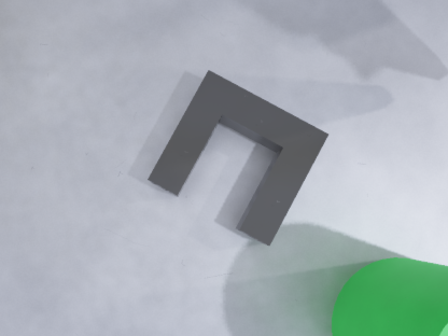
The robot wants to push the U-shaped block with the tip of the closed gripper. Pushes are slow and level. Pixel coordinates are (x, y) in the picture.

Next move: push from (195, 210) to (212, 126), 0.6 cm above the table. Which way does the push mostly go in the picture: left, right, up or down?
up

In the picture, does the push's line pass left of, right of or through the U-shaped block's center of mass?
Left of it

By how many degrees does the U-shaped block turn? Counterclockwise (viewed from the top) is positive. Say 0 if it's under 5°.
-21
